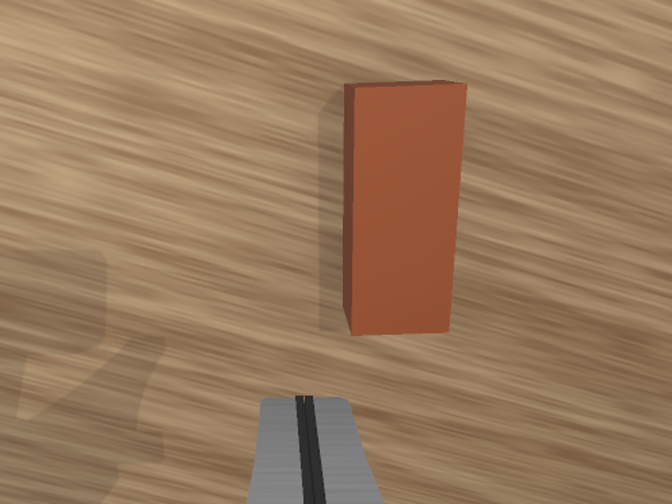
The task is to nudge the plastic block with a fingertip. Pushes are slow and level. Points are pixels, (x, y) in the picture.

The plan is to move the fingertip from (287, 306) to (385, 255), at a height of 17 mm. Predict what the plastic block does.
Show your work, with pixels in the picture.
In the picture, it goes mostly right.
The center of mass is at (396, 209).
The push's line passes below the center of mass.
Pushing right, below the center of mass, turns it counterclockwise.
Answer: It slides, and turns counterclockwise by about 20° (seen from above).
